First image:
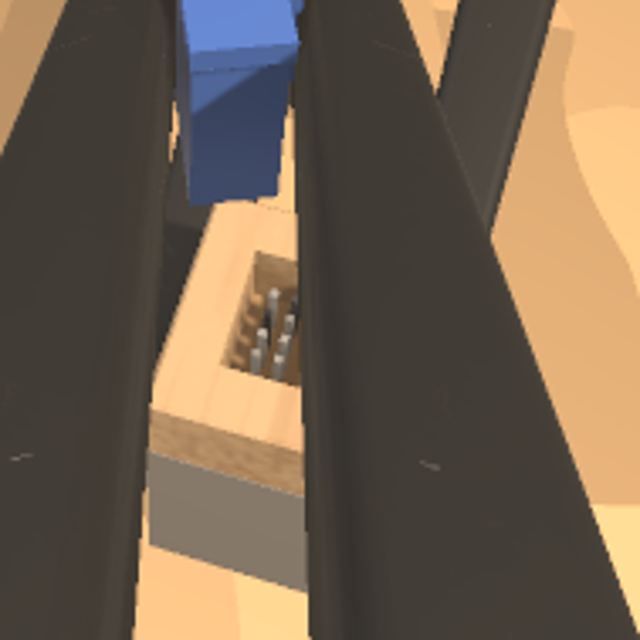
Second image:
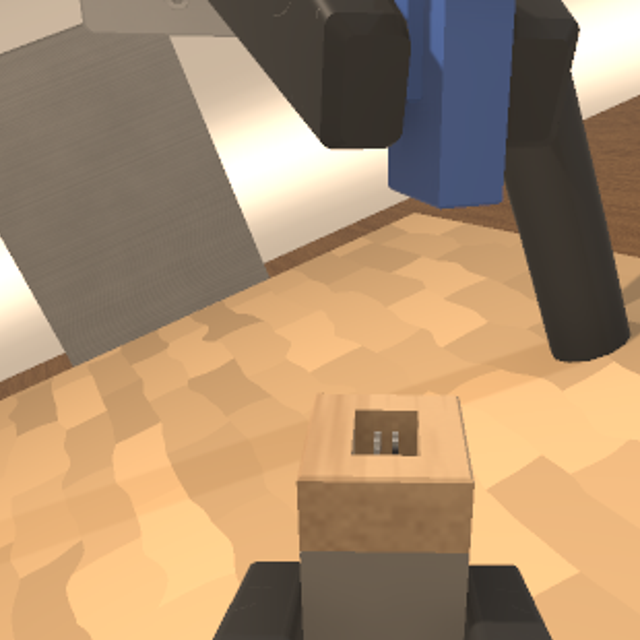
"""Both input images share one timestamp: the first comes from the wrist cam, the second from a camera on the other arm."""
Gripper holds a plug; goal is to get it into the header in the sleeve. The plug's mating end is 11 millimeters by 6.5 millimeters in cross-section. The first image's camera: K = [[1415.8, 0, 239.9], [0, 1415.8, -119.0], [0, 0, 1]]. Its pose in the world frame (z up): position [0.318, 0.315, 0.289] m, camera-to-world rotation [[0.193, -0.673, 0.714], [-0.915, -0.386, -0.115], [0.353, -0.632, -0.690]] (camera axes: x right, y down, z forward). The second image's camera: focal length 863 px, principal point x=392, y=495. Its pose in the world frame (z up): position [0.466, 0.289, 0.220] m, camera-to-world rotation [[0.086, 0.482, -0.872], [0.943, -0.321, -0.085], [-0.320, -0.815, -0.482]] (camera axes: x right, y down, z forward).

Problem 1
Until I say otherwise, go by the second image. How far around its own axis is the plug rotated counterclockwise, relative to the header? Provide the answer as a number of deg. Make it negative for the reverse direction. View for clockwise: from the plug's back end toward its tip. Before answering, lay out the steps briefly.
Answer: Across its tip, its midline runs from x=411, y=199 to x=472, y=194
Matched to the header, that would run from x=408, y=196 to x=476, y=197
So it's rolled about 24° counterclockwise
So: 24
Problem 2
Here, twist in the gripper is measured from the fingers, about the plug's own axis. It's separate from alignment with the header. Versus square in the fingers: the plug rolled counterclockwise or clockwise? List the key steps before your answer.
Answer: Across its tip, its midline runs from x=411, y=199 to x=472, y=194
Square in the fingers, that would run from x=409, y=198 to x=474, y=195
So it's rolled about 9° counterclockwise
So: counterclockwise
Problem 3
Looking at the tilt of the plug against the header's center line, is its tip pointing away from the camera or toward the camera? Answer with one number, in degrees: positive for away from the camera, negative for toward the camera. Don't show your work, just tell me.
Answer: 0
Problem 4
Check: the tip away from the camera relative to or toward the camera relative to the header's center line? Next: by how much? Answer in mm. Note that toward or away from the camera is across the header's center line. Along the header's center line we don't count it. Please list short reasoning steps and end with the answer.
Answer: The second image: tip at x=442, y=196, header at x=386, y=431
The first image: tip at x=223, y=142, header at x=277, y=316
Let g be the gap along the axis, d the offset away from the second image's camera, and s the offset to the right in the second image
s ≈ 5.0 mm
In the second image it looks 22.4 mm out along the axis: 0.91 g + 0.42 d - 0.01 s = 22.4
In the first image it looks 12.2 mm out along the axis: 0.49 g - 0.85 d + 0.19 s = 12.2
Solving: g = 24.3 mm, d = 0.8 mm
So: away, 0.8 mm
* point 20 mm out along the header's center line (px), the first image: x=288, y=184
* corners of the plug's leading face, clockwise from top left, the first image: x=173, y=88, x=255, y=81, x=277, y=199, x=189, y=208
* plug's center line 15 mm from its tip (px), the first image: x=229, y=10
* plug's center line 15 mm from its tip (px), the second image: x=448, y=16
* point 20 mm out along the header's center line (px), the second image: x=388, y=243
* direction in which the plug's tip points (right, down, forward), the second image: [-0.01, 0.87, 0.49]
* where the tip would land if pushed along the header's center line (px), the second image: x=433, y=429
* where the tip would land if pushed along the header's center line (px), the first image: x=219, y=308
